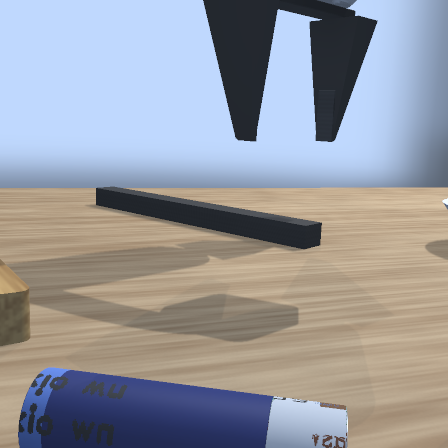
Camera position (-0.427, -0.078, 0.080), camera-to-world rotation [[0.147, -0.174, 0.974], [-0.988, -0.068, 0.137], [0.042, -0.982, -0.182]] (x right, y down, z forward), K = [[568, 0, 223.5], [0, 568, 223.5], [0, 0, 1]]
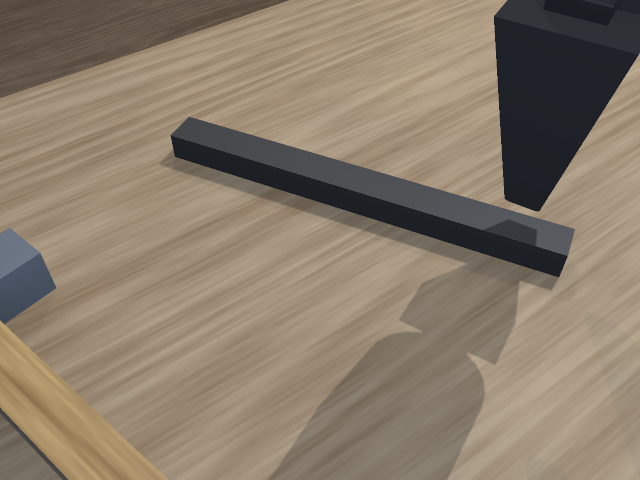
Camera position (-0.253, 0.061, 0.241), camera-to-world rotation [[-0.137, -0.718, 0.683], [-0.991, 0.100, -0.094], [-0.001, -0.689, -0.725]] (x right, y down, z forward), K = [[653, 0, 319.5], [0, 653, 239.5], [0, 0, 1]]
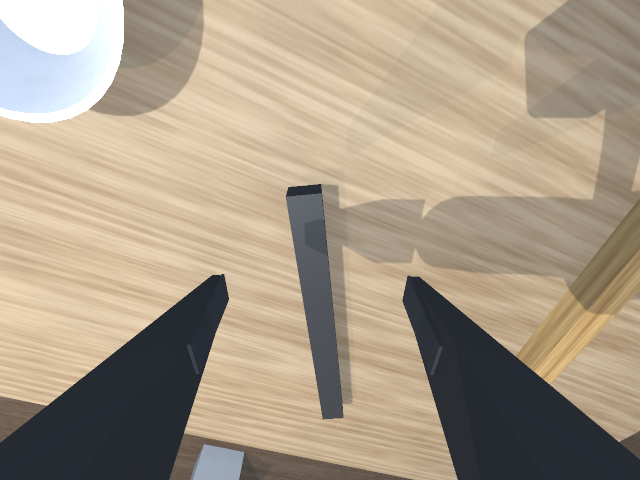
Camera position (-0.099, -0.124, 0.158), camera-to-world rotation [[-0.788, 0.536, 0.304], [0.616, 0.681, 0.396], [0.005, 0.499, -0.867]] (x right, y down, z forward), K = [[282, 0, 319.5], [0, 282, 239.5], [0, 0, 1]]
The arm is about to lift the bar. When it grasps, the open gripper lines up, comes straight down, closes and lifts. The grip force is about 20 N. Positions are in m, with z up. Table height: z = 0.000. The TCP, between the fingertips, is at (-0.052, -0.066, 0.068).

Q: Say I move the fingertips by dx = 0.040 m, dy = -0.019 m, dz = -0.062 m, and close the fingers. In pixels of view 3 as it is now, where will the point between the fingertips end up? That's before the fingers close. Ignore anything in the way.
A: (246, 234)

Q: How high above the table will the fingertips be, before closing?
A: 0.005 m

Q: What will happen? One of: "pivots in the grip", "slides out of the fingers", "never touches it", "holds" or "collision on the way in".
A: collision on the way in

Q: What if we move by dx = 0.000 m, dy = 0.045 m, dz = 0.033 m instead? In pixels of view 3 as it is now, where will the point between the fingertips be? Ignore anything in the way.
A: (390, 420)

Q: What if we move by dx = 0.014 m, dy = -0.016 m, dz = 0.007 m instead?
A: (261, 291)
